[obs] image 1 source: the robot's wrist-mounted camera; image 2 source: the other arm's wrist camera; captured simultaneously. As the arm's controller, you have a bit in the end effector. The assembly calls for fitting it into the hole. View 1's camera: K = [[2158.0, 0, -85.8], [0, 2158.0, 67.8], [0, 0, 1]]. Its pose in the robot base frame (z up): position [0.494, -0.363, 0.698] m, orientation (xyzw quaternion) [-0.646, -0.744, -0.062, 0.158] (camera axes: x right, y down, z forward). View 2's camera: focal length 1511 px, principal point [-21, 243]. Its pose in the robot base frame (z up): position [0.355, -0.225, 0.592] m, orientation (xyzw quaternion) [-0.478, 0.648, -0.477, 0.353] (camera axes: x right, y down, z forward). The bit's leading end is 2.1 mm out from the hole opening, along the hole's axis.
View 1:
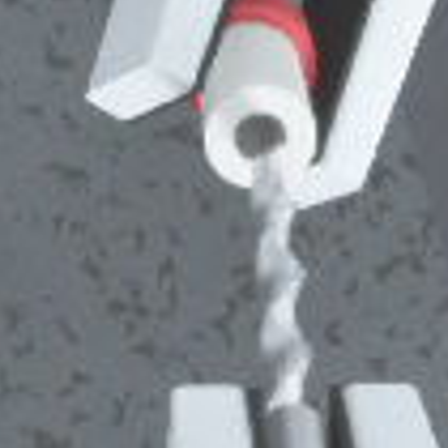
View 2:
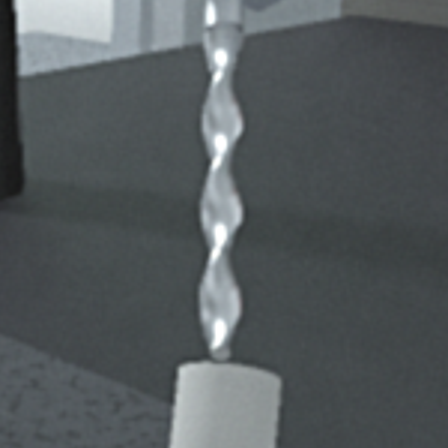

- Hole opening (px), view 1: [260, 138]
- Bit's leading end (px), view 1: [269, 158]
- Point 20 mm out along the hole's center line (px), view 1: [278, 236]
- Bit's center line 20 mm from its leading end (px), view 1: [281, 301]
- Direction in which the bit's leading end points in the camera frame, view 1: [0.10, -0.48, 0.87]
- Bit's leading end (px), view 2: [220, 353]
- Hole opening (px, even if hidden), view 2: [229, 375]
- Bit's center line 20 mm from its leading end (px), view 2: [222, 158]
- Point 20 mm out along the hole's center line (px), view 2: [252, 166]
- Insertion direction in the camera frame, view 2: [-0.15, 0.95, -0.28]
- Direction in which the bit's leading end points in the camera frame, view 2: [-0.08, 0.90, -0.43]
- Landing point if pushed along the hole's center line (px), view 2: [217, 375]
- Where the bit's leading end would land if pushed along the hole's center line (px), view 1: [268, 149]
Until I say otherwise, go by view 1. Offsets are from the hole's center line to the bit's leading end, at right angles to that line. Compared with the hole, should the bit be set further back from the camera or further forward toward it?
Further forward
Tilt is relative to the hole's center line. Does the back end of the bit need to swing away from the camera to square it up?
No
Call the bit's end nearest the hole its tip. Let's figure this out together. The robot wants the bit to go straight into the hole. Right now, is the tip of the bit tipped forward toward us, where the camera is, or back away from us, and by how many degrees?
Forward toward us, 9 degrees.
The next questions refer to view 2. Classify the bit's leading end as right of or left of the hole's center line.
Left
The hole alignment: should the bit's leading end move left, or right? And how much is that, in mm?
1 mm right
